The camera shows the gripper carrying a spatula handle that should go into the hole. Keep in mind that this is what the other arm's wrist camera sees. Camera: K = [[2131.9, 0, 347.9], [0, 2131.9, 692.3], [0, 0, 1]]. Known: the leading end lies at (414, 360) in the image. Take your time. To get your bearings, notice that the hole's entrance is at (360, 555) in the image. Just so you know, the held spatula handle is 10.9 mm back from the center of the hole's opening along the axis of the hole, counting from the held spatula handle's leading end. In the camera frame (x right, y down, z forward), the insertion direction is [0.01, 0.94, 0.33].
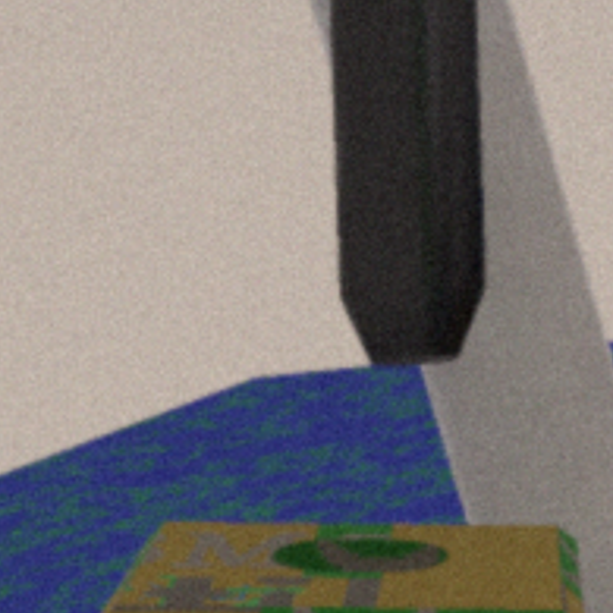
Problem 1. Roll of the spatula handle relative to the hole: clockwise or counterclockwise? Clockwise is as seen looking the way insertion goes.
Clockwise

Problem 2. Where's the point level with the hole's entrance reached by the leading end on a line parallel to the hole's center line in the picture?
(414, 540)

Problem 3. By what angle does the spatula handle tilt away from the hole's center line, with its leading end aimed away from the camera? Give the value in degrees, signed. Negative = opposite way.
-19

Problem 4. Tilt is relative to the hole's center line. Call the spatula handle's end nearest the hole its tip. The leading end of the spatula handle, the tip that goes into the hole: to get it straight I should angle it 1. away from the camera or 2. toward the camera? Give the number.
1

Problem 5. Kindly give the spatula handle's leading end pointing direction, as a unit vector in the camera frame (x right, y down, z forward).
[0.03, 1.00, 0.01]

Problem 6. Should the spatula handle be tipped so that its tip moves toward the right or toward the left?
Its tip should move toward the left.

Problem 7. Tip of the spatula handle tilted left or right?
Right

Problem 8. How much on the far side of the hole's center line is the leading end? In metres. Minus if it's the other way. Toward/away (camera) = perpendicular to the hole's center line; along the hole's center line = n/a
0.003

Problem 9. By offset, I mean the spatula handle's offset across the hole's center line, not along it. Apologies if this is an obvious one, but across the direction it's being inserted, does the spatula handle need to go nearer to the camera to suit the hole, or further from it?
nearer

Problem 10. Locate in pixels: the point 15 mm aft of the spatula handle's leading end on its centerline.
(406, 104)
